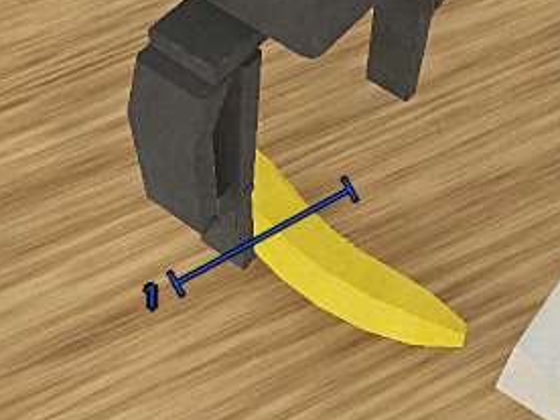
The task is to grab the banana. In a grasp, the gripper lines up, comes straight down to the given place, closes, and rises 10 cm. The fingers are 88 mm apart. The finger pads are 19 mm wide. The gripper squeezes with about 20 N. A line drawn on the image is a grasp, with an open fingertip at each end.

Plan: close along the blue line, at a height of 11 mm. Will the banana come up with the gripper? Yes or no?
Yes
